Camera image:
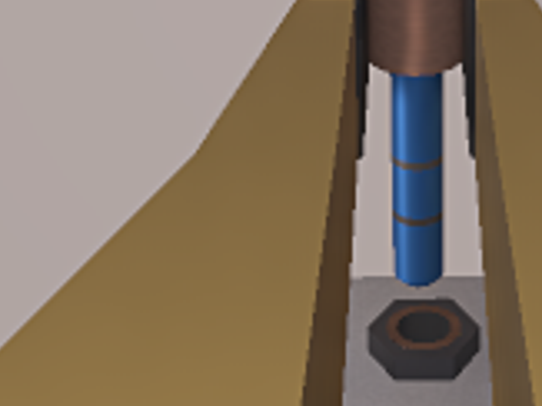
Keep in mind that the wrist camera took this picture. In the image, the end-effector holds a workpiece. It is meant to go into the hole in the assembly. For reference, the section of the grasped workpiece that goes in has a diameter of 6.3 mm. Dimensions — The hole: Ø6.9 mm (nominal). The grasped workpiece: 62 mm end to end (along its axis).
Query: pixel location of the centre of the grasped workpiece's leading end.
[419, 277]

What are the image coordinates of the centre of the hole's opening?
[423, 327]

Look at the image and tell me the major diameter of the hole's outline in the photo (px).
54 px

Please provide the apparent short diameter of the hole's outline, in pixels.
32 px

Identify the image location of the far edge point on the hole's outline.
[423, 311]

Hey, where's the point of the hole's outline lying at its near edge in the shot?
[424, 343]

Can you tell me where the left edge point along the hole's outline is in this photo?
[396, 327]

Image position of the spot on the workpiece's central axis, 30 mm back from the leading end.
[416, 55]

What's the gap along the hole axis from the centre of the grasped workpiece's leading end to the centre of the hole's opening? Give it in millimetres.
7.4 mm

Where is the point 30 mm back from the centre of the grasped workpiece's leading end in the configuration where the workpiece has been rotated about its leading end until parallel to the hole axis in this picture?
[418, 56]

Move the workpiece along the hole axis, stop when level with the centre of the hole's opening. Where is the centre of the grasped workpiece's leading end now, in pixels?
[419, 328]

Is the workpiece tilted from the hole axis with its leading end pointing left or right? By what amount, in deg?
0°
